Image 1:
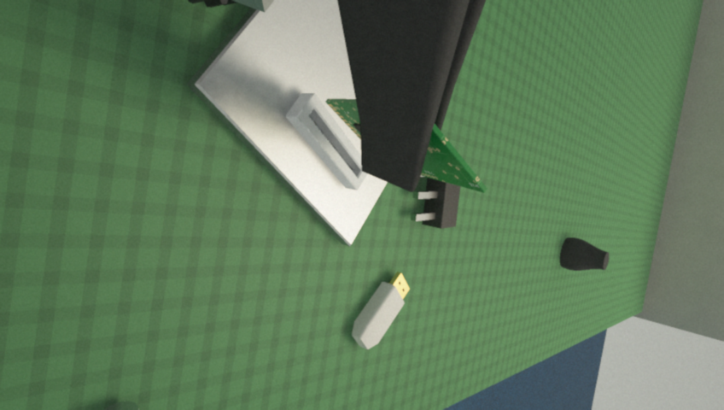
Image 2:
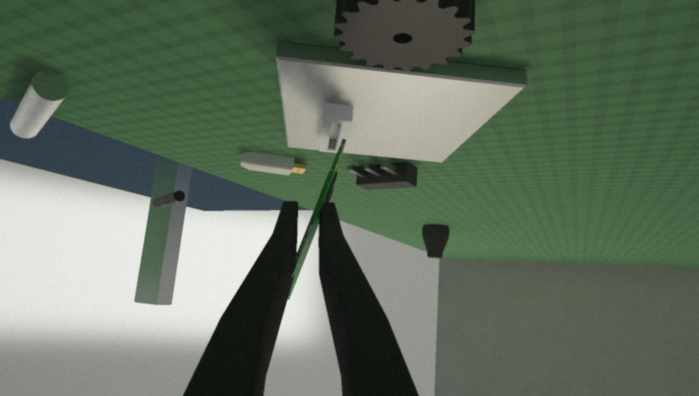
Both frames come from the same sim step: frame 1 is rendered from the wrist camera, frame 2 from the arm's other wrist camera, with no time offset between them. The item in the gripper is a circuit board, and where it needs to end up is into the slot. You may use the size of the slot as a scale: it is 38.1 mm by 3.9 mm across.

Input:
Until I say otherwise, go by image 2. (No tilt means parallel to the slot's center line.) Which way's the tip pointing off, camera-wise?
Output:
Away from the camera.

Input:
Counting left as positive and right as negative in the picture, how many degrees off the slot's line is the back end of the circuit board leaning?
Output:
14.5°

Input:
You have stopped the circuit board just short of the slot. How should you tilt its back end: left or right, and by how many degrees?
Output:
Right, 14.5°

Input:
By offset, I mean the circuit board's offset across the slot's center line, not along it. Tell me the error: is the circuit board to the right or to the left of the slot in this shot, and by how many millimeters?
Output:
To the right, 3.3 millimeters

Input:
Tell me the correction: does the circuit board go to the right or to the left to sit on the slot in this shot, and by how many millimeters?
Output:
To the left, 3.3 millimeters

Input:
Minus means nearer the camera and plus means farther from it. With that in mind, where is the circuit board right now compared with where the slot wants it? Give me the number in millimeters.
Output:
-4.5 mm

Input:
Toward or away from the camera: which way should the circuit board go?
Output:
Away from the camera

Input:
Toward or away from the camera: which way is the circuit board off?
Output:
Toward the camera
